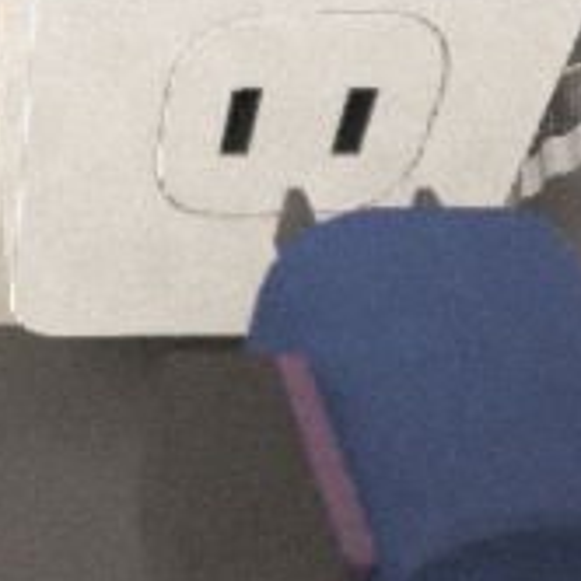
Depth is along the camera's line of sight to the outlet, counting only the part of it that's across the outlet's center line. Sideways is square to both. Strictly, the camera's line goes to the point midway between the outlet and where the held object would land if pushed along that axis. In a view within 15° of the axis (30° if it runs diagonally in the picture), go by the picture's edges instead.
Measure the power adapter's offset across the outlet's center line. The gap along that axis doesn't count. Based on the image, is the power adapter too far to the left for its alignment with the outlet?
No

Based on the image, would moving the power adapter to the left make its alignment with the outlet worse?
No

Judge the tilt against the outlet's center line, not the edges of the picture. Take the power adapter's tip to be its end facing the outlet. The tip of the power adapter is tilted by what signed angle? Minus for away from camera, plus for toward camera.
-2°

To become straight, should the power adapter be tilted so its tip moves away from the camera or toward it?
It should be tilted so its tip moves toward the camera.
